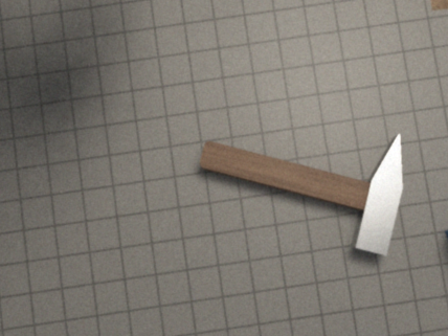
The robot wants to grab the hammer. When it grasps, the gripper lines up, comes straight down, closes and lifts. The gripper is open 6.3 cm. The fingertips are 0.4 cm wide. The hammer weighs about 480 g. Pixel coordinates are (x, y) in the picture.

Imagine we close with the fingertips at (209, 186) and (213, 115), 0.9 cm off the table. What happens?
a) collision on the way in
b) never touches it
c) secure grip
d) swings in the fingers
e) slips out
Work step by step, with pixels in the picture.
Way in: clear.
The fingers overlap it by 1.0 cm from their tips.
Width at the pads: 2.4 cm
Once gripped, the pads press on it about 5° from head-on.
Weight: about 480 g
Center of mass: (371, 202), 14.4 cm horizontally from the middle of where it's gripped
That's more twist than the pads can resist.
Answer: d
